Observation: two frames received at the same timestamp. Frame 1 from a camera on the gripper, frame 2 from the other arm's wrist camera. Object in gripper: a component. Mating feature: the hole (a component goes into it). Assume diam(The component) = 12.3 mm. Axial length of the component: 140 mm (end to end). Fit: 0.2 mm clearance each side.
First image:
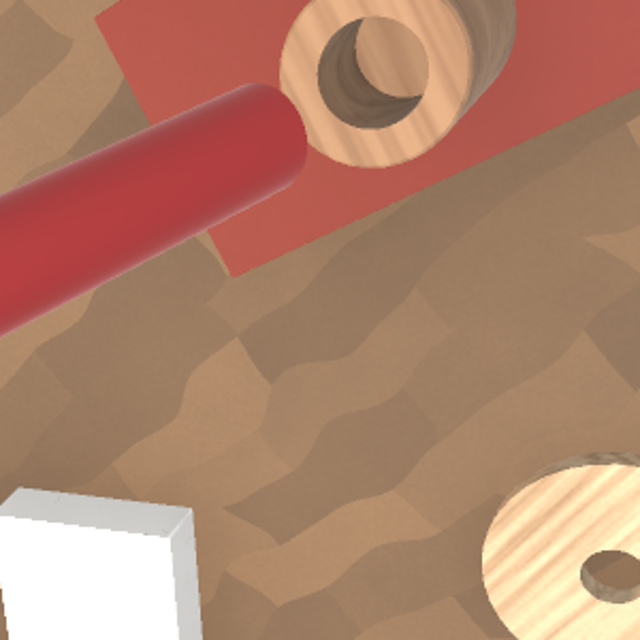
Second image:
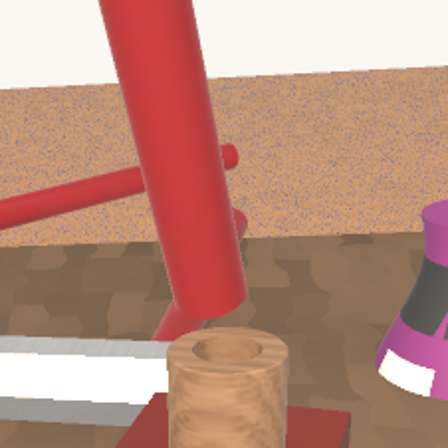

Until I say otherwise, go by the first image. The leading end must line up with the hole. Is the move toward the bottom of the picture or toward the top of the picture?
Up

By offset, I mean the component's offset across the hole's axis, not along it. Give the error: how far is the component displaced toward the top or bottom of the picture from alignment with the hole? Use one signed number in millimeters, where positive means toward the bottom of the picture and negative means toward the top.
+5.1 mm

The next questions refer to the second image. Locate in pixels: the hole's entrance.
(227, 348)

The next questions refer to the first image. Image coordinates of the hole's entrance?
(371, 73)

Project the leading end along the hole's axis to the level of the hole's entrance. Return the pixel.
(298, 109)

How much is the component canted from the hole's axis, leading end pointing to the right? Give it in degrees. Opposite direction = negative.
18

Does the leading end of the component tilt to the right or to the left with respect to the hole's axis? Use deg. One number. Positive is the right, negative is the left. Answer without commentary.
18

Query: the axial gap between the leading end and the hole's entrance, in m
0.0136

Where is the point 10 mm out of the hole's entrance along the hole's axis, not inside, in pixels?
(347, 94)

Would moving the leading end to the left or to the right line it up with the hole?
Right

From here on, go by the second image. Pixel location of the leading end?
(210, 295)

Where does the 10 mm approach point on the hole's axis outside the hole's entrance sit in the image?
(227, 296)

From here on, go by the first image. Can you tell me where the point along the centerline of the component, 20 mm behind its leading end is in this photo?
(142, 196)

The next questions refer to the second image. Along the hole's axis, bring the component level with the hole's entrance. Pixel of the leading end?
(211, 369)

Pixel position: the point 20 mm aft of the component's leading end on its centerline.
(187, 193)

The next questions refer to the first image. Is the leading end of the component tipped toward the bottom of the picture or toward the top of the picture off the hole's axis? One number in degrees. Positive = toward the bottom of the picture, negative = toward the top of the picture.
-6

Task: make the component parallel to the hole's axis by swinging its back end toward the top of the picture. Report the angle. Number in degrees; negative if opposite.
6

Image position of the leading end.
(261, 138)

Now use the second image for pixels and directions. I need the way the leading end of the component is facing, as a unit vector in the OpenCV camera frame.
[0.26, 0.69, 0.67]
